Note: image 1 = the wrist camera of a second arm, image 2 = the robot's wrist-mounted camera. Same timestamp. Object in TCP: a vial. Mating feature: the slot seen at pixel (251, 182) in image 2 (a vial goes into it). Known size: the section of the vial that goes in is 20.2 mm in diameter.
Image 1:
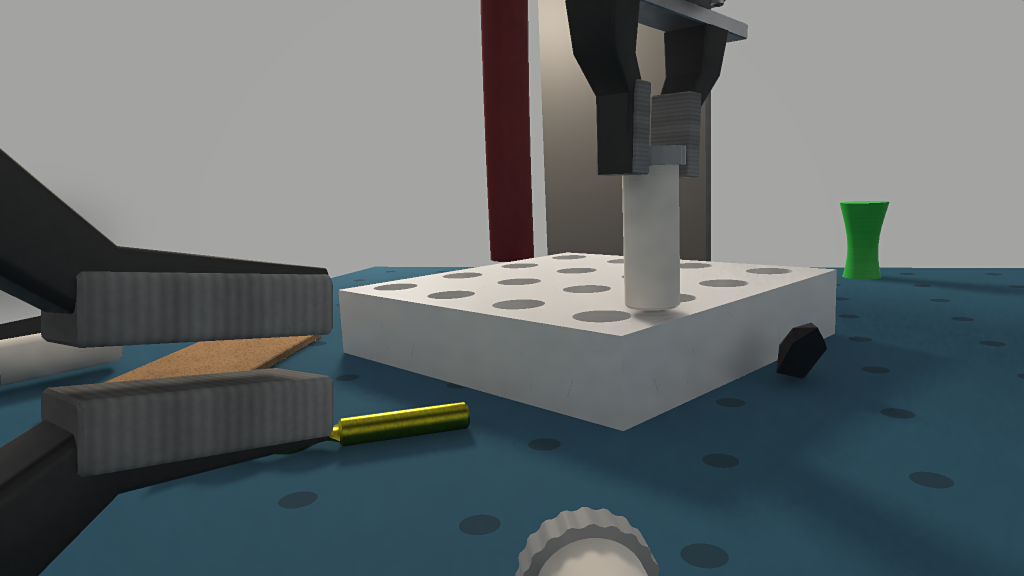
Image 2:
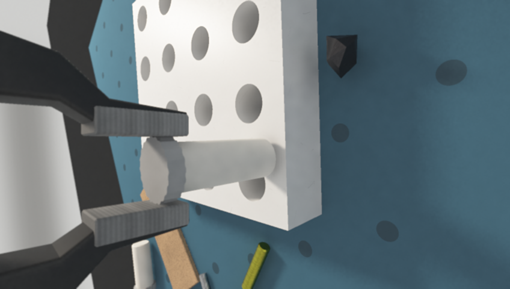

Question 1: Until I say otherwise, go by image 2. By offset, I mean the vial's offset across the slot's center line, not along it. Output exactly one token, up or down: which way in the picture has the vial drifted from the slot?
up
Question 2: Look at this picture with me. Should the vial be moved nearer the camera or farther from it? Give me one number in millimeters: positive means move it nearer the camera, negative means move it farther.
-14.8 mm
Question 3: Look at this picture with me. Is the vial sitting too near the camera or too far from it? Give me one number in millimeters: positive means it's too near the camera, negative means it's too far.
+14.8 mm
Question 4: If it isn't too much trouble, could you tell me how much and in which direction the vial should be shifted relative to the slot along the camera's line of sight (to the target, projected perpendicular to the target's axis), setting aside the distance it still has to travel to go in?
14.8 mm away from the camera
